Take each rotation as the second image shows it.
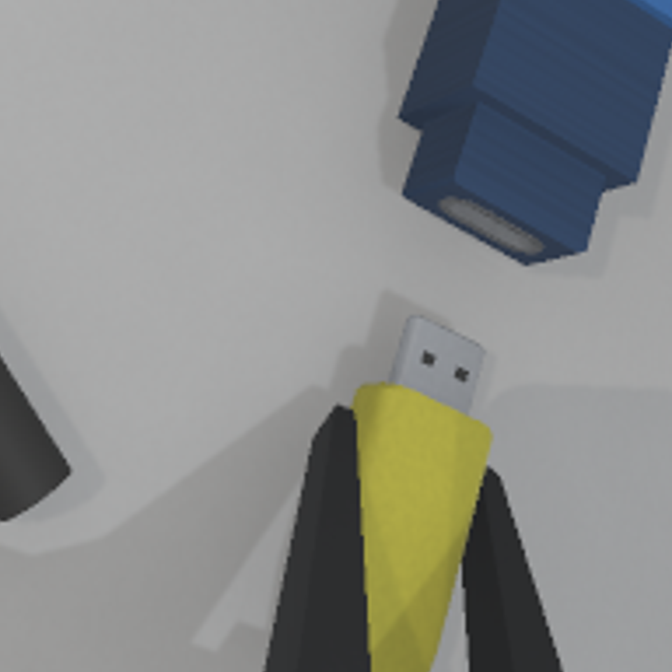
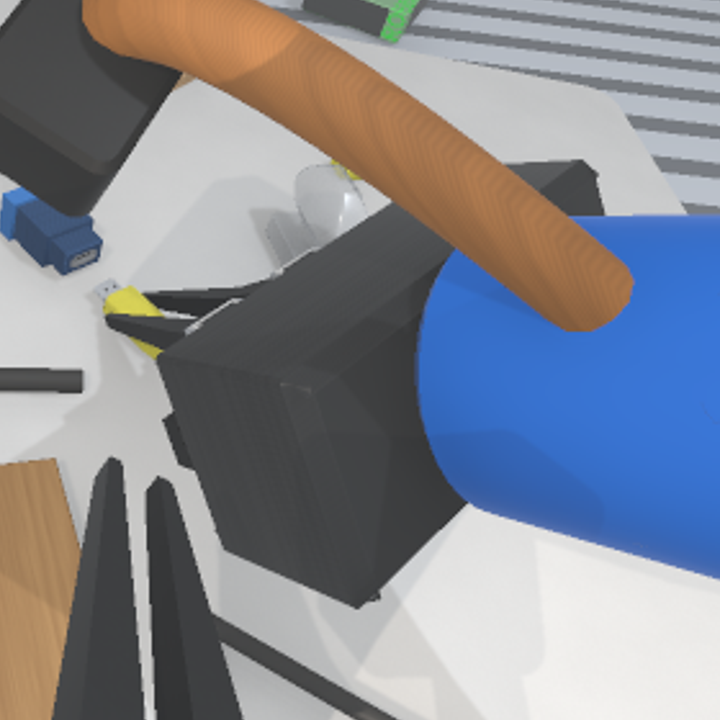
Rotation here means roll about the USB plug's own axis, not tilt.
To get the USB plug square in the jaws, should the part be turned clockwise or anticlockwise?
anticlockwise
